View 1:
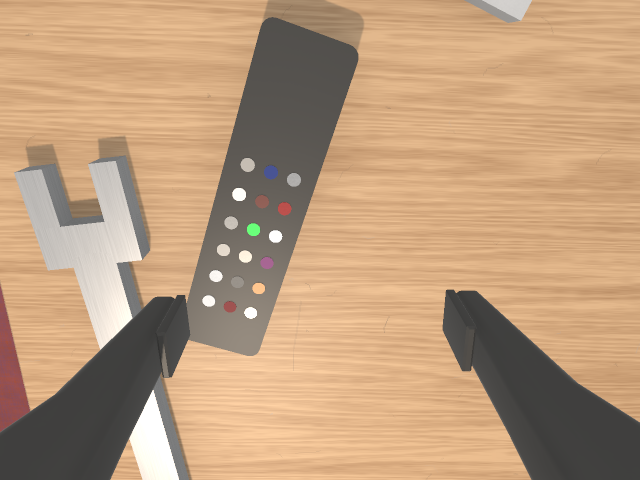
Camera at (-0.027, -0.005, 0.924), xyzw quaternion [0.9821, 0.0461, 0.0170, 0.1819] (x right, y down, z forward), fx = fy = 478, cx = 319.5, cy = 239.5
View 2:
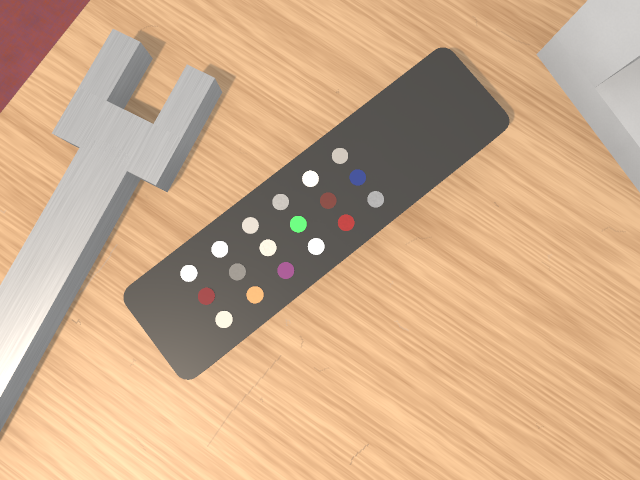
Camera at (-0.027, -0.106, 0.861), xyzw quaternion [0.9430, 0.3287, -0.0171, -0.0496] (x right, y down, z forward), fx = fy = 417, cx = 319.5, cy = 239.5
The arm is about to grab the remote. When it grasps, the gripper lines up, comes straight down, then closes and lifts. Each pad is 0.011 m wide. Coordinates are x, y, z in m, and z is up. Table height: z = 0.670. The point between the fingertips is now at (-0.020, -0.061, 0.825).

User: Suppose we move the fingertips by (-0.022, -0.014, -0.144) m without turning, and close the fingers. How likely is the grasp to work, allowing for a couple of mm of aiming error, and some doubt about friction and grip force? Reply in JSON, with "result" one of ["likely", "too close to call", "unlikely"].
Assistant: {"result": "too close to call"}
